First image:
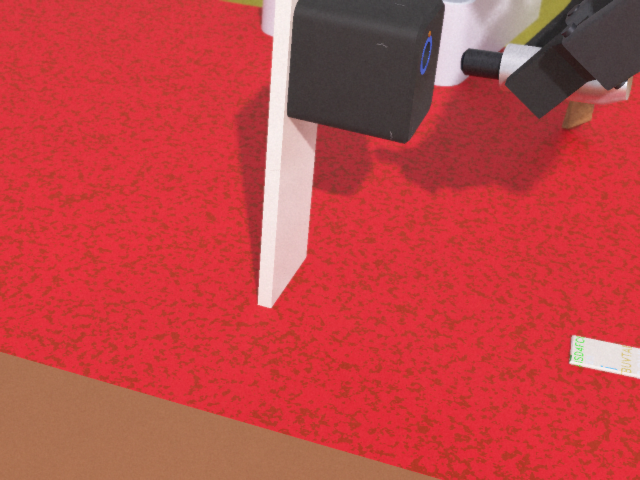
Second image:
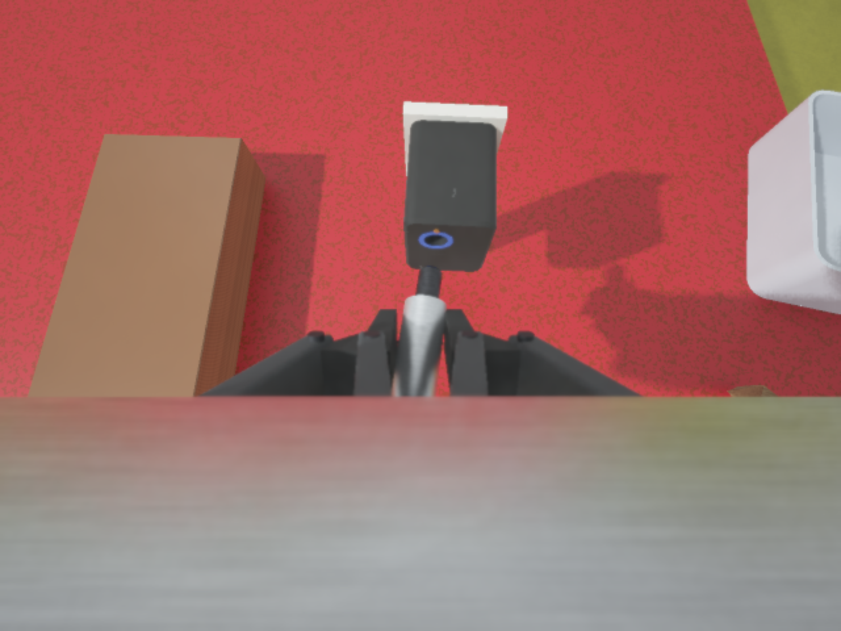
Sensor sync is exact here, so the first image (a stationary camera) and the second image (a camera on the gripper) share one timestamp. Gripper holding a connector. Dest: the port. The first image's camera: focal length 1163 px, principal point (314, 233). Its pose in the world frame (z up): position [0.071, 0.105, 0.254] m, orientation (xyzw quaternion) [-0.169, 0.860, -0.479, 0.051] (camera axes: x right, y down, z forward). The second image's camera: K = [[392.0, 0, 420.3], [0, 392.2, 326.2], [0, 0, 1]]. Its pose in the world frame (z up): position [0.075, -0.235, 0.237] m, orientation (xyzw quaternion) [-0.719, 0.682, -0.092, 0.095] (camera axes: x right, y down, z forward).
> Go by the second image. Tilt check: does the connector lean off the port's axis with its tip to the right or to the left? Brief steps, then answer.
Tip at (431, 270)
30 mm back along its center line: (419, 348)
If it were straight, that would be at (427, 351)
The difference has a component of 7.5 px to the left
At about 2.97 px/mm, that's 7.5 / 2.97 = 2.5 mm
Its tail end leans asin(2.5 / 30) = 5° that way, so its tip points to the right
=> right
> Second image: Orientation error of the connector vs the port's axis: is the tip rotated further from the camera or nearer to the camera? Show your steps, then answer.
Tip at (431, 270)
30 mm back along its center line: (419, 348)
If it were straight, that would be at (427, 351)
The difference has a component of 2.0 px nearer to the camera
At about 0.61 px/mm, that's 2.0 / 0.61 = 3.3 mm
Its tail end leans asin(3.3 / 30) = 6° that way, so its tip points further from the camera
=> further
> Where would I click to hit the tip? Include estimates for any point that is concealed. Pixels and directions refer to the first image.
(463, 61)
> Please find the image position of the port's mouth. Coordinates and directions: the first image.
(426, 55)
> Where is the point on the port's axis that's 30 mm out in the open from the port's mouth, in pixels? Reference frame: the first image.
(517, 74)
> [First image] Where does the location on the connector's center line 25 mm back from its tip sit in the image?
(540, 71)
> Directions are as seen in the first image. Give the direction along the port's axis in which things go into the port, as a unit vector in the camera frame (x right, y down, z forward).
[-0.94, -0.24, 0.25]
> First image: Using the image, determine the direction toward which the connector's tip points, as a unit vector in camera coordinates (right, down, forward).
[-0.91, -0.19, 0.37]
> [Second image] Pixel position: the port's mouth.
(435, 240)
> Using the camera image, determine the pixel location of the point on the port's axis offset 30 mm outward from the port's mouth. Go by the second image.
(432, 317)
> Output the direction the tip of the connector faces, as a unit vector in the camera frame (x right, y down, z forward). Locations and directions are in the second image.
[0.14, -0.92, 0.36]
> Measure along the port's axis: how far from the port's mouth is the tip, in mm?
12.4 mm
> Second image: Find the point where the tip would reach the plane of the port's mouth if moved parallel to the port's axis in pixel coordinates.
(432, 238)
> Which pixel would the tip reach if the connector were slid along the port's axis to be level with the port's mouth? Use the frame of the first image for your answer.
(425, 53)
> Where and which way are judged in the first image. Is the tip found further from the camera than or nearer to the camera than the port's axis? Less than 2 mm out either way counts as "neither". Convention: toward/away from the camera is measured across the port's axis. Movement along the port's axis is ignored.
neither
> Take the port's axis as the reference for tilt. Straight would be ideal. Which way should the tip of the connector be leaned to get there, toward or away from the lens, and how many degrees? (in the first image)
Toward the lens, 7°
